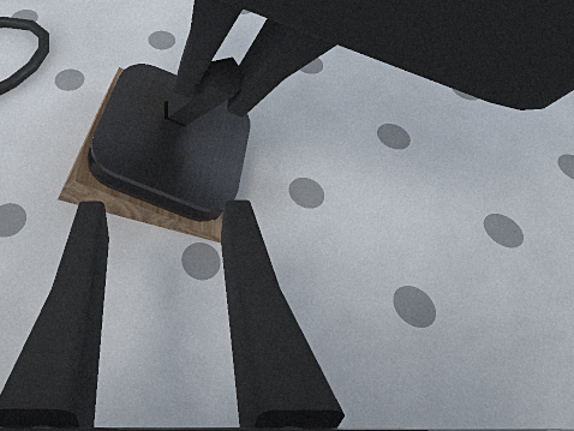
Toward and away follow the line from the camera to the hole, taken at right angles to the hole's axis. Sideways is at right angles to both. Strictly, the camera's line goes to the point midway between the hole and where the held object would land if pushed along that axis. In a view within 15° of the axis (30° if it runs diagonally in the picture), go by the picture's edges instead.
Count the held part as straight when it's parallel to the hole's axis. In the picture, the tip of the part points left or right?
left
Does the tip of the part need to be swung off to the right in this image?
Yes.
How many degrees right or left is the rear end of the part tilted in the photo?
10° right.
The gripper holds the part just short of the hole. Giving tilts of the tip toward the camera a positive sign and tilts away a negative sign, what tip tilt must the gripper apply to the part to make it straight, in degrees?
+17°
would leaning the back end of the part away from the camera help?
yes
